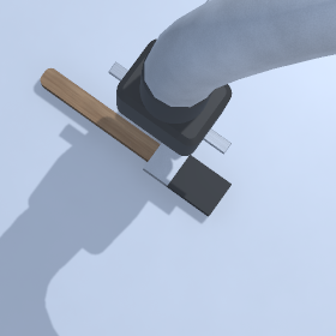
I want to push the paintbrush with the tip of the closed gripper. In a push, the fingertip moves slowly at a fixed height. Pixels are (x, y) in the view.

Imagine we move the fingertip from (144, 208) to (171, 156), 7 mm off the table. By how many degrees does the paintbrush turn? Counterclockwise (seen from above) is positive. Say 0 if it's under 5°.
15
